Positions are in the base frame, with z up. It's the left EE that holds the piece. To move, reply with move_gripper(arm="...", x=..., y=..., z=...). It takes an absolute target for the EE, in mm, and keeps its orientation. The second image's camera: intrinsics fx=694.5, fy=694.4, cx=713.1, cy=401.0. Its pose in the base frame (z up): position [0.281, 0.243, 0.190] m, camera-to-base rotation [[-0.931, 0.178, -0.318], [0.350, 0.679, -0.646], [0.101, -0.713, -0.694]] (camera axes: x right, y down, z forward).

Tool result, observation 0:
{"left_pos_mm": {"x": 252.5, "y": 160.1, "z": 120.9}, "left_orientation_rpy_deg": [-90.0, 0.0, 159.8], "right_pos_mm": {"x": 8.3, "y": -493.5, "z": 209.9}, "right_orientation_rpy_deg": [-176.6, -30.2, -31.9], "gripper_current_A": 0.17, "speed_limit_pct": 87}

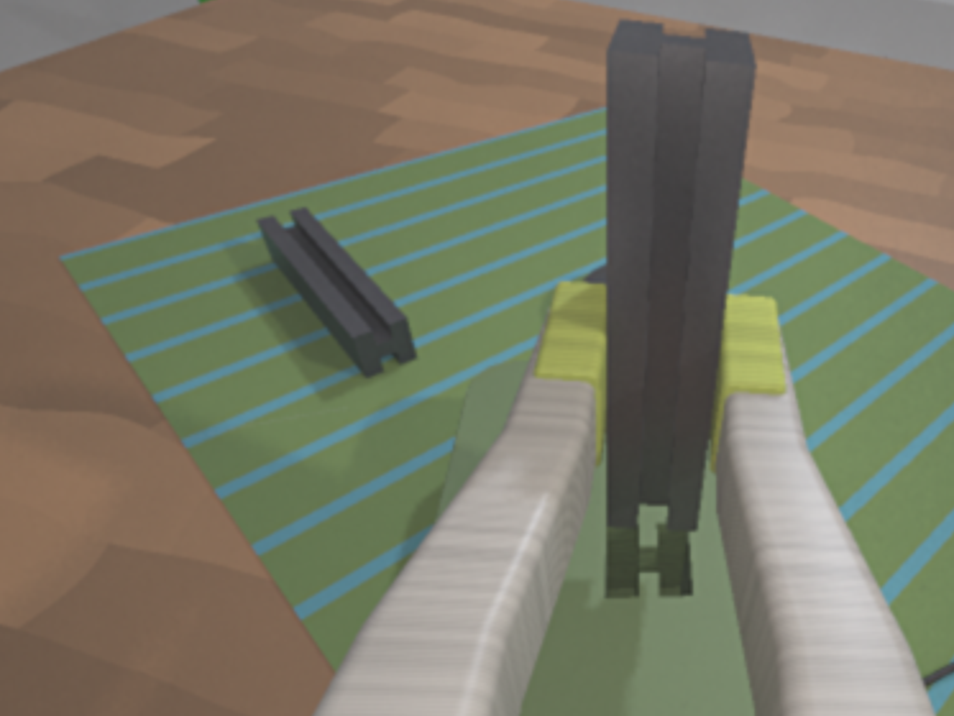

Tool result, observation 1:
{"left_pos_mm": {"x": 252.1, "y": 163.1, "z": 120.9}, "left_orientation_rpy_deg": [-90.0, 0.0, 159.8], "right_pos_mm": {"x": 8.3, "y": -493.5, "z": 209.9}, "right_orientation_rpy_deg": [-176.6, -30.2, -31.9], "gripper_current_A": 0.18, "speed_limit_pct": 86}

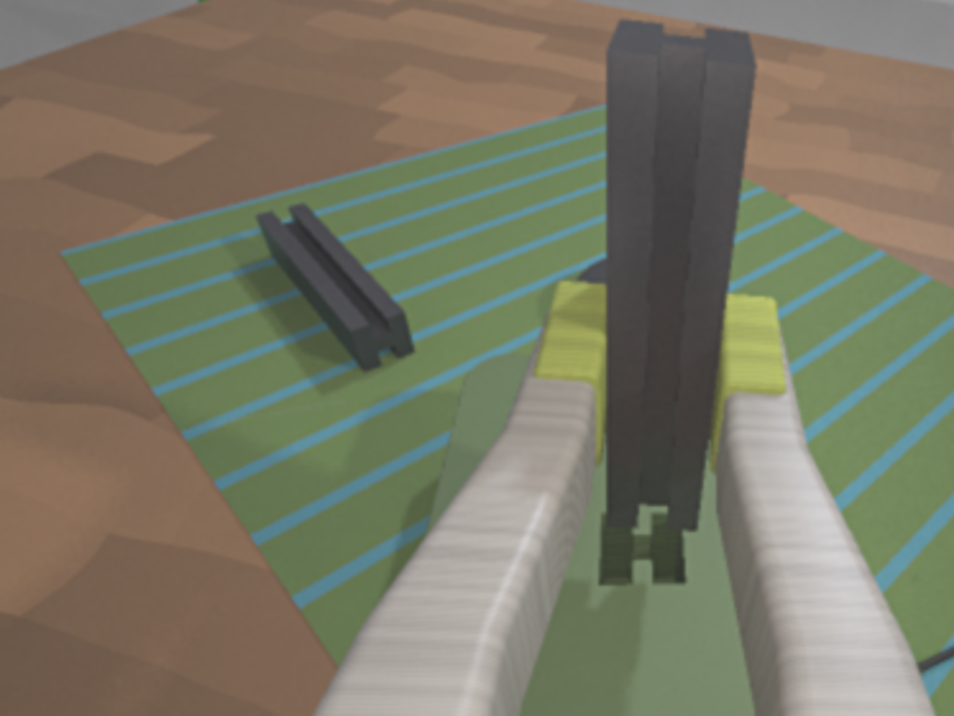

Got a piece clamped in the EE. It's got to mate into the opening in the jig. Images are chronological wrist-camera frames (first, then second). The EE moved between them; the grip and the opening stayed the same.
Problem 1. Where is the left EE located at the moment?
{"x": 252.1, "y": 163.1, "z": 120.9}
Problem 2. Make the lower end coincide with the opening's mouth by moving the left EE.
move_gripper(arm="left", x=253.1, y=161.0, z=102.0)
